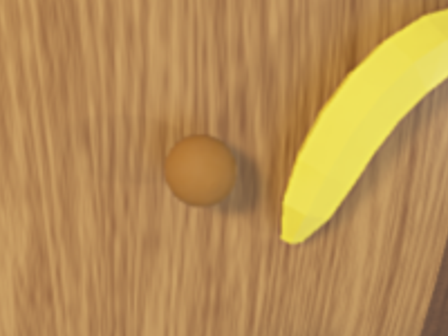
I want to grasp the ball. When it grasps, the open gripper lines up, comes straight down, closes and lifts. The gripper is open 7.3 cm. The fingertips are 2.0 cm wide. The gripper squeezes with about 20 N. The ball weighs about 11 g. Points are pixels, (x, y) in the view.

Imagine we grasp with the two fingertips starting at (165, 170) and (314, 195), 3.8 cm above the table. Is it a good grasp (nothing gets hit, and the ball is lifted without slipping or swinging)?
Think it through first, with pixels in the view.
Way in: clear.
Between the pads: nothing. They close 0.5 cm short of it.
Answer: No
